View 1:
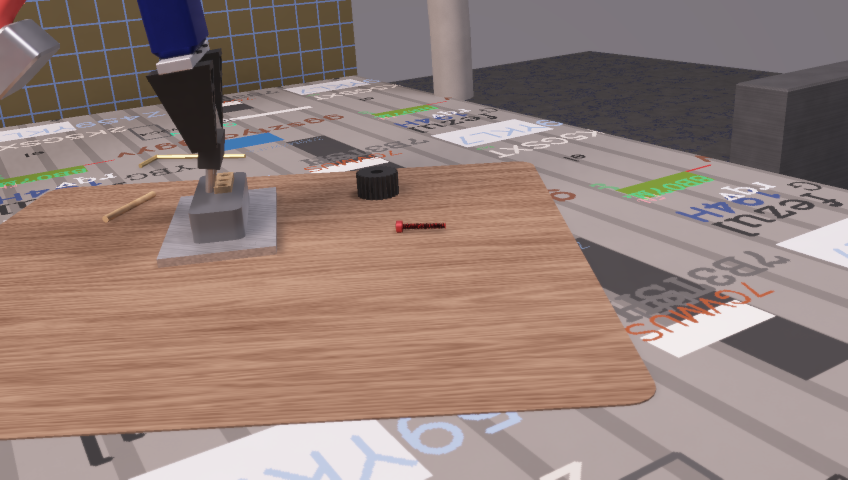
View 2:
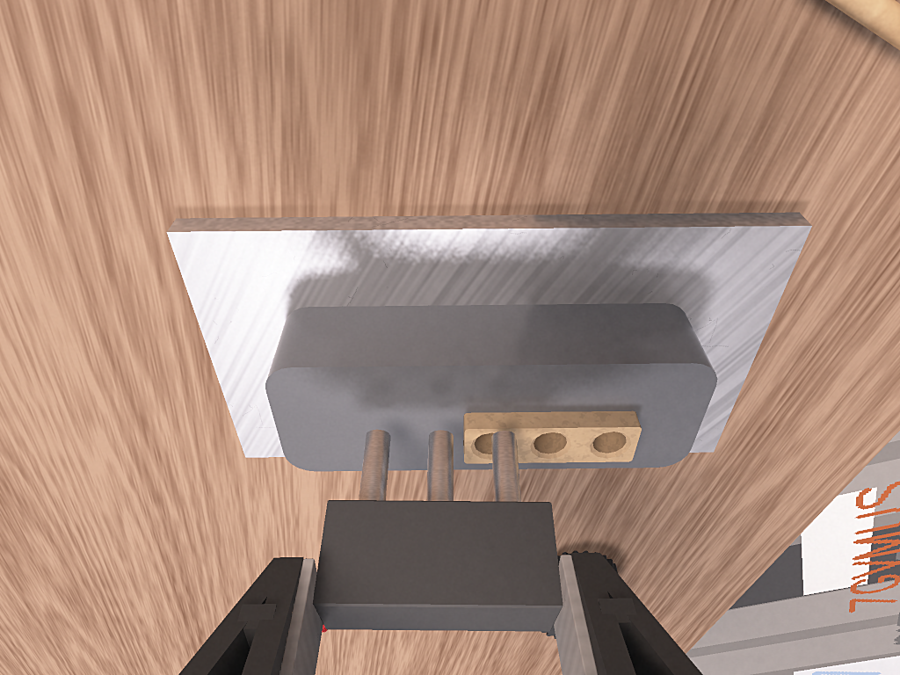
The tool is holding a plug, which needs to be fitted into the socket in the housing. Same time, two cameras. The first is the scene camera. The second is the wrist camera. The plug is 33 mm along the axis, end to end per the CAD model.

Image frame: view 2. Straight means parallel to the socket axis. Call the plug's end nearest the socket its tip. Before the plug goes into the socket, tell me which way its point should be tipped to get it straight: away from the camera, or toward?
Away
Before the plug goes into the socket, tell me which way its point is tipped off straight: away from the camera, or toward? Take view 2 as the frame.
Toward
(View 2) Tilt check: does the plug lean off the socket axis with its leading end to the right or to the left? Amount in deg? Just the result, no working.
2° right
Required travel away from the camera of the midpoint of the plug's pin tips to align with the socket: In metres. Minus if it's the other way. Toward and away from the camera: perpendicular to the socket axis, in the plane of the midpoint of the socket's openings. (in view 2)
0.0085
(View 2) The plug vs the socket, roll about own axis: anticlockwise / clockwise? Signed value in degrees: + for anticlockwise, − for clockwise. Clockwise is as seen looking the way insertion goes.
-1
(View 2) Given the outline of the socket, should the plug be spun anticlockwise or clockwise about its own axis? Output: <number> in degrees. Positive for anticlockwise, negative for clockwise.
1
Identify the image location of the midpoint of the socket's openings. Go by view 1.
[223, 179]
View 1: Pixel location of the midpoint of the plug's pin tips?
[211, 186]
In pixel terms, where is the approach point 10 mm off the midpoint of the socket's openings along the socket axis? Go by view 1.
[221, 164]
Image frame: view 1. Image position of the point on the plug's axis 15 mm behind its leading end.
[211, 162]
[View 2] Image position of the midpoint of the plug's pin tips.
[441, 436]
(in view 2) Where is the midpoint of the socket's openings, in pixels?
[550, 445]
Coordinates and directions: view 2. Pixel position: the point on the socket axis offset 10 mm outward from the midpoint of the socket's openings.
[558, 487]
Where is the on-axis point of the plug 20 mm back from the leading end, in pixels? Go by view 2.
[439, 539]
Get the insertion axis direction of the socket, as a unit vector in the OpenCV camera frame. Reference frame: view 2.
[-0.01, -0.64, 0.77]
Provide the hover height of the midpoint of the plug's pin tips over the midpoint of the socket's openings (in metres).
0.0025
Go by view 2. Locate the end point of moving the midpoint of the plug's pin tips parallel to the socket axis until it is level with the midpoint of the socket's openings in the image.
[441, 426]
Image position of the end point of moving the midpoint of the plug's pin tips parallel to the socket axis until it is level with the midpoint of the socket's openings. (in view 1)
[211, 189]
